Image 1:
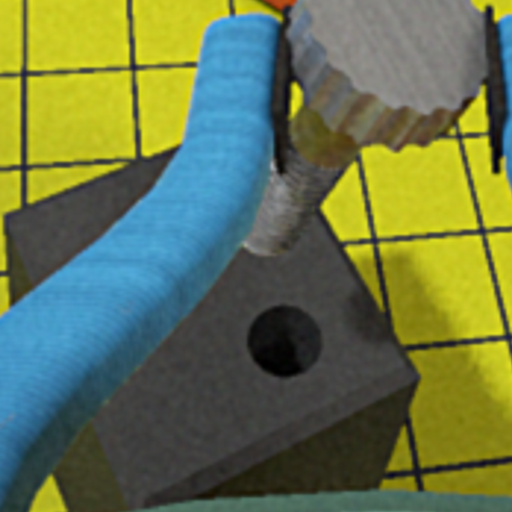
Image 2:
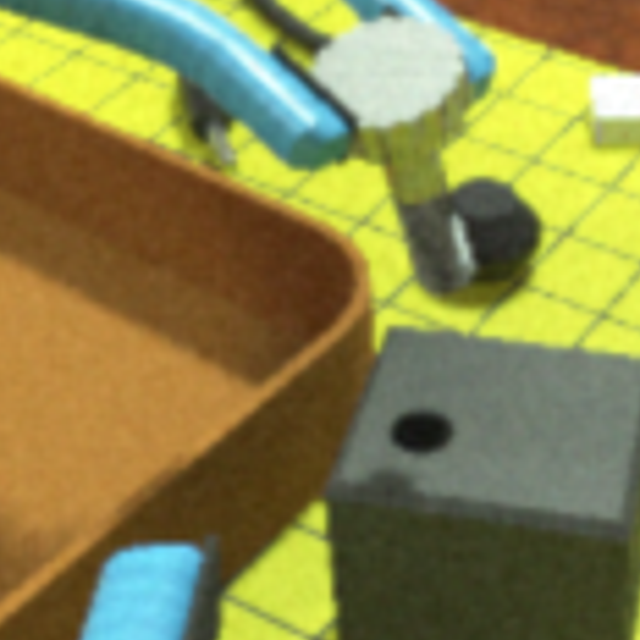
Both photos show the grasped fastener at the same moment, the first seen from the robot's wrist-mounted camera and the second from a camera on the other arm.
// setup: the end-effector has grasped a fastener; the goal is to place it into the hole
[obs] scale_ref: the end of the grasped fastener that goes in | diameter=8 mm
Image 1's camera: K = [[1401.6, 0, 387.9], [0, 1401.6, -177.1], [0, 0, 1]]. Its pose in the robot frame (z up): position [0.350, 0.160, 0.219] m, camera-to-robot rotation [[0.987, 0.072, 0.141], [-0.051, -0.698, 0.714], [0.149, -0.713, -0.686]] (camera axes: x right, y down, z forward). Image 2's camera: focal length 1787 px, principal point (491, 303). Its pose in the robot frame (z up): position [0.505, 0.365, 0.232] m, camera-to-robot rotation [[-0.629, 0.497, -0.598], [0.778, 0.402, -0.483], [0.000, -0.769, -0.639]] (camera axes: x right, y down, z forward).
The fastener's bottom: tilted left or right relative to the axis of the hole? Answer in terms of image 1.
Left

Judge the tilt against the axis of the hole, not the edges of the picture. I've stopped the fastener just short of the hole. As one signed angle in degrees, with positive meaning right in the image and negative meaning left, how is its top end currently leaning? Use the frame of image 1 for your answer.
14.2°

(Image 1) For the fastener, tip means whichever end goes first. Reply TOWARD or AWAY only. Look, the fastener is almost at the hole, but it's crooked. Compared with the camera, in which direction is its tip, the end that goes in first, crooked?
TOWARD

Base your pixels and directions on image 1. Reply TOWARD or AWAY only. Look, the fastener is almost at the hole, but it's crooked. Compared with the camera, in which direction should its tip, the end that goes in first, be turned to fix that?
AWAY

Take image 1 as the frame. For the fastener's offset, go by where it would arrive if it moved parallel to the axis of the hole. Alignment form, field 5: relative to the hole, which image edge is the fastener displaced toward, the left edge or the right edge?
Left edge

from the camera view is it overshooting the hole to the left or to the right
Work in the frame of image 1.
to the left
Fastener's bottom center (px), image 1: (263, 225)
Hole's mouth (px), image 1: (285, 340)
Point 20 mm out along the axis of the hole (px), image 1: (302, 260)
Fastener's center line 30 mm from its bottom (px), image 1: (367, 75)
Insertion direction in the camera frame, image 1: [-0.15, 0.71, 0.69]
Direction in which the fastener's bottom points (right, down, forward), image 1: [-0.39, 0.67, 0.63]
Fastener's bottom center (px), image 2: (443, 274)
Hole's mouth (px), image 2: (421, 431)
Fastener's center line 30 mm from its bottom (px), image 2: (399, 120)
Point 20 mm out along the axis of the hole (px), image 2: (418, 326)
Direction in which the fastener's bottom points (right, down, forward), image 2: [0.16, 0.62, 0.76]
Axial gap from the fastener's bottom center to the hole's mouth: 26.5 mm
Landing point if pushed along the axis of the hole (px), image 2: (446, 415)
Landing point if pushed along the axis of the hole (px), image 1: (245, 335)

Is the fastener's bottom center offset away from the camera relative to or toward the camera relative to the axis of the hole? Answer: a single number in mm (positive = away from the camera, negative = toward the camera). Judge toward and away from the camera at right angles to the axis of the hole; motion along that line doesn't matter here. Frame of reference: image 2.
3.4
